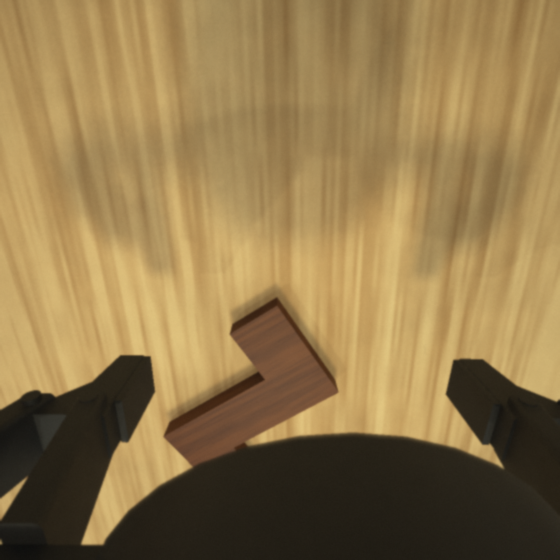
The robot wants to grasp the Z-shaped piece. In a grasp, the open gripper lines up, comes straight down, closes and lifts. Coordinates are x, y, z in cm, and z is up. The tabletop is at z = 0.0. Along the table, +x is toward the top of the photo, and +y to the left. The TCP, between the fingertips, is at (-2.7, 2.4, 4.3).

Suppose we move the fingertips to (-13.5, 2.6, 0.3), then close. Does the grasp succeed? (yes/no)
no

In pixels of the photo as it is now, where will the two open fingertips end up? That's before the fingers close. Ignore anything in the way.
(199, 491) and (379, 491)

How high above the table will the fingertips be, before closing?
0.3 cm

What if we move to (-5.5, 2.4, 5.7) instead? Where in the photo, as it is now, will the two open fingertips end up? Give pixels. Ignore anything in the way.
(149, 470) and (454, 472)

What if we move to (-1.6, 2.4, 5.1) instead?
(140, 358) and (466, 361)

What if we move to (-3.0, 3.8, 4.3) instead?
(115, 380) and (409, 382)

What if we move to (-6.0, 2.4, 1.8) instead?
(182, 401) and (409, 403)

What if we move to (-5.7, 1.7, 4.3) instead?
(183, 441) and (454, 443)

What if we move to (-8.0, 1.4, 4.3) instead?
(195, 486) and (451, 487)
